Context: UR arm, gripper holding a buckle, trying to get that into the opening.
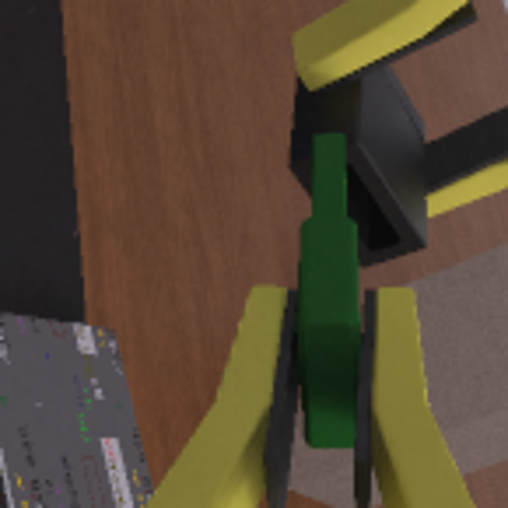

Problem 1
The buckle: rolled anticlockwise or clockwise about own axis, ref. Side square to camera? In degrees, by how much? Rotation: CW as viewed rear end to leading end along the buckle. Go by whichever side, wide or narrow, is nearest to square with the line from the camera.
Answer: Anticlockwise, 2 deg
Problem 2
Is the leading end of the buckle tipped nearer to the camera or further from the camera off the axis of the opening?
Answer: Further
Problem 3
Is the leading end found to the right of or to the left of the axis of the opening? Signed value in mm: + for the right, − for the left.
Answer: -5.2
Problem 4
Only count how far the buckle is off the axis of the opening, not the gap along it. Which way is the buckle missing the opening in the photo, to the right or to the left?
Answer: It's missing it to the left.
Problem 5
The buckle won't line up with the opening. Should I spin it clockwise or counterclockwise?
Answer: Spin it 25° counterclockwise.
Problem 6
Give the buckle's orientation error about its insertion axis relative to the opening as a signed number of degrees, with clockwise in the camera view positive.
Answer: 25°
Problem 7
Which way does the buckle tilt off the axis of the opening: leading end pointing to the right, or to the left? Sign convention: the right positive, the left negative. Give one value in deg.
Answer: -2
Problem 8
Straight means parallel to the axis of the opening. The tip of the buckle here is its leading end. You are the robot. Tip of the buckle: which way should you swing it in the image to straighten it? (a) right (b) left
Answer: a
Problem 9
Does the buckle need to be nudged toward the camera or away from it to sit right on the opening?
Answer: Away from it
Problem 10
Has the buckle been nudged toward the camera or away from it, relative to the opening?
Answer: Toward it
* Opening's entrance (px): [360, 208]
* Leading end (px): [330, 181]
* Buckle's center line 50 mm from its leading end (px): [331, 384]
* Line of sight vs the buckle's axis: 33 deg
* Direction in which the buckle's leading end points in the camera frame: [-0.05, -0.59, 0.81]
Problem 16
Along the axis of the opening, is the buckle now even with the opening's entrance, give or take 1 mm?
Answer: No
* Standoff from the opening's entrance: 5.0 mm
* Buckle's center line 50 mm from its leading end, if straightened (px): [316, 428]
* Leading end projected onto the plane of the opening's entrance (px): [332, 161]
